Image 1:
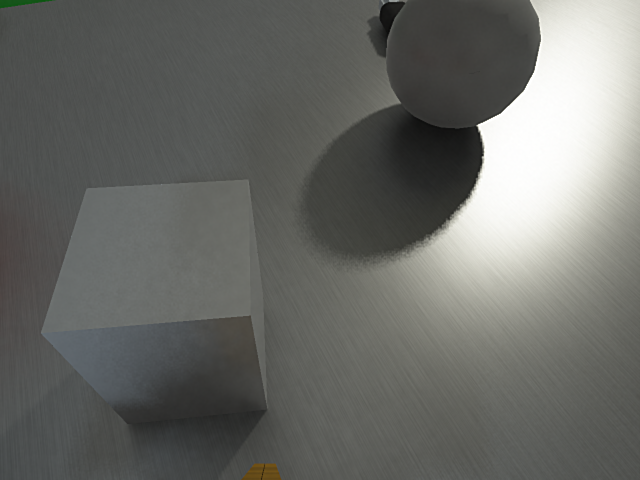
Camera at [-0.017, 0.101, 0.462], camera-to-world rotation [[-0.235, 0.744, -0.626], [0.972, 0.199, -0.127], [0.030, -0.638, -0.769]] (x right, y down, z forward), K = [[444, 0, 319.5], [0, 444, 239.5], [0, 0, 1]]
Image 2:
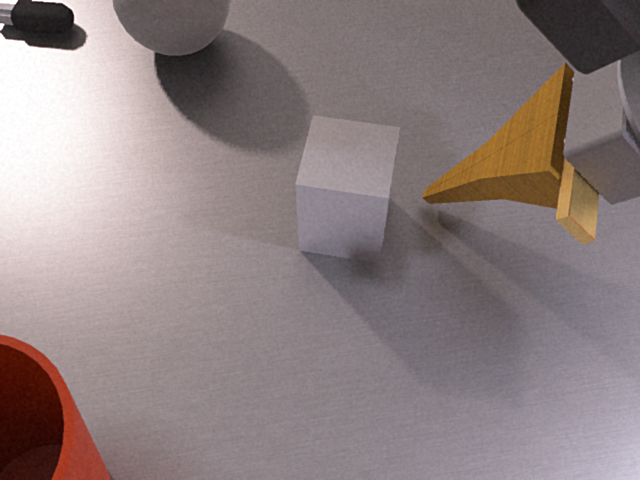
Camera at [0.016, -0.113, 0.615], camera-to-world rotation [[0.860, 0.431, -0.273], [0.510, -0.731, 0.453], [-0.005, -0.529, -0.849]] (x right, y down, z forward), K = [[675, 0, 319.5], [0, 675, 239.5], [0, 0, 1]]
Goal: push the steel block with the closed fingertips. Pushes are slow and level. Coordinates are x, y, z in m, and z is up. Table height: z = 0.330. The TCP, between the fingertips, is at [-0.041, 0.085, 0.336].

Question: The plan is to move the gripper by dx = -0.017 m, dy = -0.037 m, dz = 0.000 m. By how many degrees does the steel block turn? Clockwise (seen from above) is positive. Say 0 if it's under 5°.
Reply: 25

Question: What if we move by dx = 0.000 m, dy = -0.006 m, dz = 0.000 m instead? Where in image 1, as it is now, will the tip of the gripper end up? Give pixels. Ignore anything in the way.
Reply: [243, 466]
